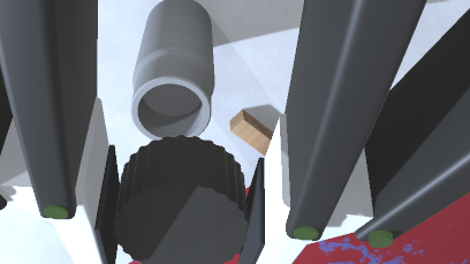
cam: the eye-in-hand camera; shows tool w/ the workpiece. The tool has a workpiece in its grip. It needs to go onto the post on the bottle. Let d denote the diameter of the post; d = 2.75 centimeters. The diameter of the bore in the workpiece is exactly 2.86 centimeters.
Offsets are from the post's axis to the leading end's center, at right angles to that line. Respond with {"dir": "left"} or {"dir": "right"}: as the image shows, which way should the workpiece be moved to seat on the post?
{"dir": "left"}
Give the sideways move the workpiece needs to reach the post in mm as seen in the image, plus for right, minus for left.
-5.0 mm
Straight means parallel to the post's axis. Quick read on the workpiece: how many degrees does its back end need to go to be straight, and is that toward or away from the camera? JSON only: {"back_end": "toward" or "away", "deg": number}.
{"back_end": "toward", "deg": 2.3}
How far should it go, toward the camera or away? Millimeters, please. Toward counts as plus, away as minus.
-3.5 mm
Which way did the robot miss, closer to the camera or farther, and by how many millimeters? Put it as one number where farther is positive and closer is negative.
-3.5 mm
